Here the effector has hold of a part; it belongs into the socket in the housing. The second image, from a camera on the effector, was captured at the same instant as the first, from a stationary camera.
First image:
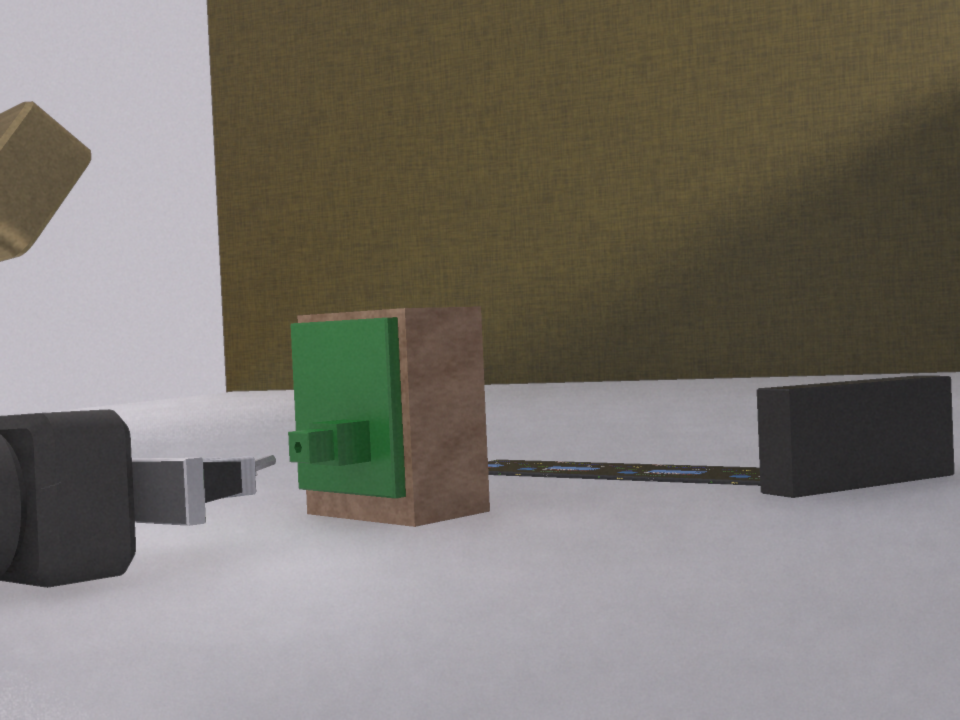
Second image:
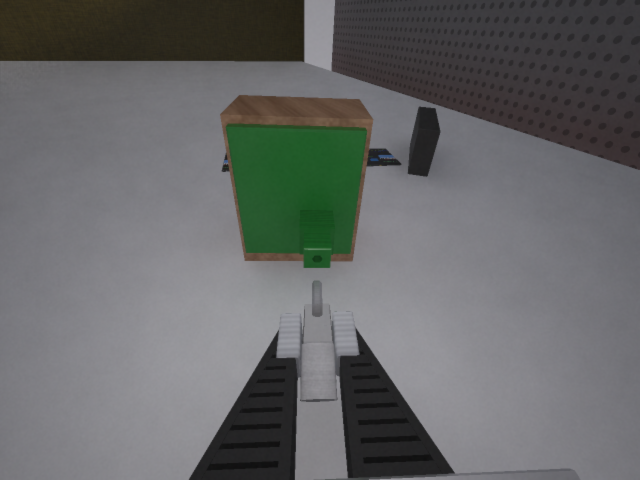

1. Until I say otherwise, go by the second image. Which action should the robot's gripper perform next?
Swing the part's back end 11 degrees toward the camera, pivoting on its tip. Turn it 3 degrees clockwise, as seen from its back end. Move the part 0.5 mm right and 2.9 mm toward the camera. Then push it straight in.
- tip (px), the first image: (272, 459)
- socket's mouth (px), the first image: (298, 447)
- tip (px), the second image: (316, 282)
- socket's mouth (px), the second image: (317, 259)
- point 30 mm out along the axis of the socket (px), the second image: (319, 321)
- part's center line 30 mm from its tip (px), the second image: (318, 364)
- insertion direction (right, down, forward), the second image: [-0.03, -0.61, 0.79]
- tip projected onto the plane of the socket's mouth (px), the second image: (316, 264)
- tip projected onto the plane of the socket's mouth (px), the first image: (297, 456)
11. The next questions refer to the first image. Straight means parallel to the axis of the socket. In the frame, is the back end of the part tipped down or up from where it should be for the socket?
down
